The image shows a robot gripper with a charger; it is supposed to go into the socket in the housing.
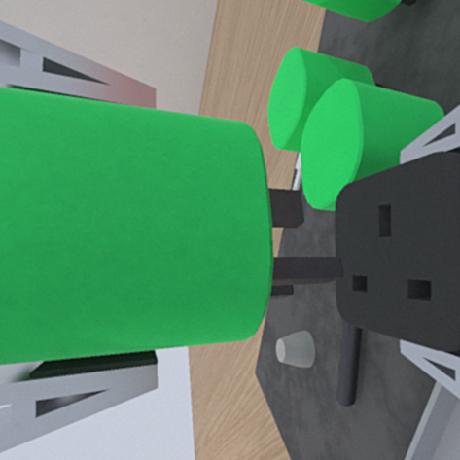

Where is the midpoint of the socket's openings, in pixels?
[384, 249]
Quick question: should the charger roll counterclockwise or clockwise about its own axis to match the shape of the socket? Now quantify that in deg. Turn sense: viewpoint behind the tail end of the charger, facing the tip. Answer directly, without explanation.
Clockwise, 13°
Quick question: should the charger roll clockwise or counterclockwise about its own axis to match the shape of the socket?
Clockwise
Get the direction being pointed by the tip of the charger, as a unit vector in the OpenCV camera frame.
[0.93, 0.00, 0.36]
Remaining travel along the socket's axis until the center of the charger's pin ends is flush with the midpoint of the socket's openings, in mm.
23.8 mm
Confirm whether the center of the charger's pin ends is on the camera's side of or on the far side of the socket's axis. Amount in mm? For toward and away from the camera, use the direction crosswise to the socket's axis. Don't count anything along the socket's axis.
Camera's side, 1.0 mm
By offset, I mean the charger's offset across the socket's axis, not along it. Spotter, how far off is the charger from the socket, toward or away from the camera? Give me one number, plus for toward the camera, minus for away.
+1.0 mm
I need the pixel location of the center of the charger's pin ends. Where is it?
[303, 239]
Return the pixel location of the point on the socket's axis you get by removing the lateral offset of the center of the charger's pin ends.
[301, 249]
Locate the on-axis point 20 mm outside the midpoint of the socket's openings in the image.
[315, 249]
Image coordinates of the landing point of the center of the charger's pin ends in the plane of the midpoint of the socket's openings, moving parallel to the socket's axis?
[387, 241]
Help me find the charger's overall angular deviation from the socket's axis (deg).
0°
